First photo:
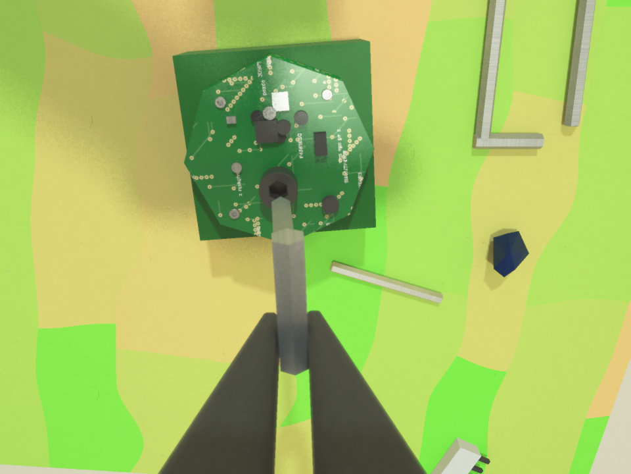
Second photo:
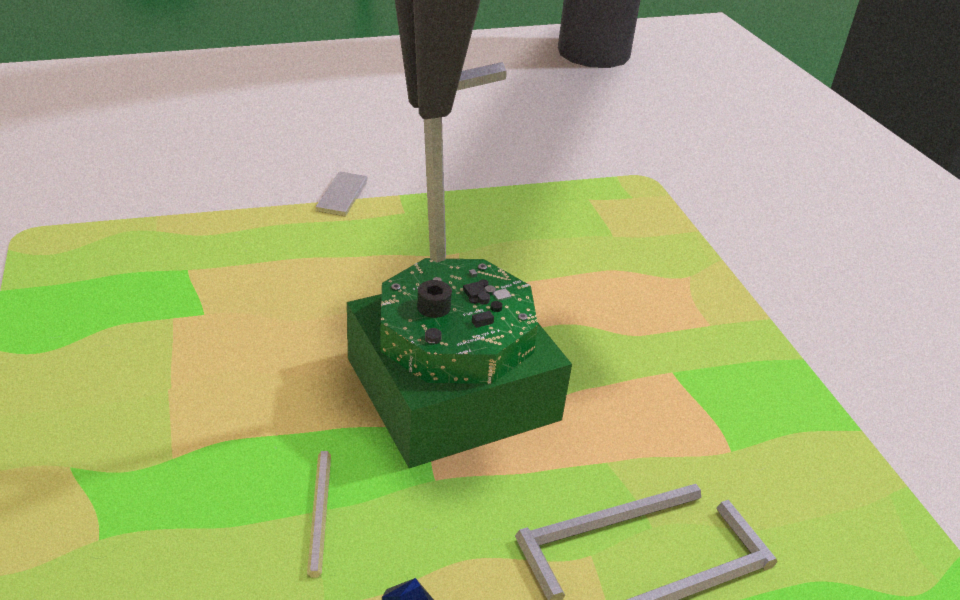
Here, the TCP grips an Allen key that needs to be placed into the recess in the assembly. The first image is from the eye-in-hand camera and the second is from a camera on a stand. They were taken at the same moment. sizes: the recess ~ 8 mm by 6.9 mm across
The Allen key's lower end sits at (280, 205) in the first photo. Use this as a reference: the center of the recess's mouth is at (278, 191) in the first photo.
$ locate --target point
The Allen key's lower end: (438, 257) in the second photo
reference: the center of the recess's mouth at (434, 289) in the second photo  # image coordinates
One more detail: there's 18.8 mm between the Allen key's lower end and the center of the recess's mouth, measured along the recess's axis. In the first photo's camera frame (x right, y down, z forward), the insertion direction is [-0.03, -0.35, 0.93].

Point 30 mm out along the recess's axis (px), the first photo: (275, 216)
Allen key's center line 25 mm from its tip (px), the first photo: (283, 236)
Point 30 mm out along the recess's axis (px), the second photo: (437, 234)
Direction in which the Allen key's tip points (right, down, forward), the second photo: [0.00, 0.73, 0.68]
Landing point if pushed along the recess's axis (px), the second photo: (436, 291)
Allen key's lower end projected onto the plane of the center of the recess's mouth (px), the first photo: (282, 191)
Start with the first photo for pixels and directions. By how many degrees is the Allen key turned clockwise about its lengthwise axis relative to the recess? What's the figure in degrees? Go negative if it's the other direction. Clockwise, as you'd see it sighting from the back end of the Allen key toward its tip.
2
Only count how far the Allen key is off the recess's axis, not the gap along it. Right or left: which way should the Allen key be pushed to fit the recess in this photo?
It should be pushed to the left.
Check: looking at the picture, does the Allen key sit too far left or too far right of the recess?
Too far right
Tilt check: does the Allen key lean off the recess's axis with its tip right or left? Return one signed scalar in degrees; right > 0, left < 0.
-4
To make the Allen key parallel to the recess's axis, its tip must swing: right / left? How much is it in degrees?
4° right
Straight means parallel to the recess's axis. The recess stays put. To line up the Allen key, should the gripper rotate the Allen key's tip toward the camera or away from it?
Rotate the tip 5° away from the camera.
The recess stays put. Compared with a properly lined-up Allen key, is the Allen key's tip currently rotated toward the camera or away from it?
The tip is rotated 5° toward the camera.
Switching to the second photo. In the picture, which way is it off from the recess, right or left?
right
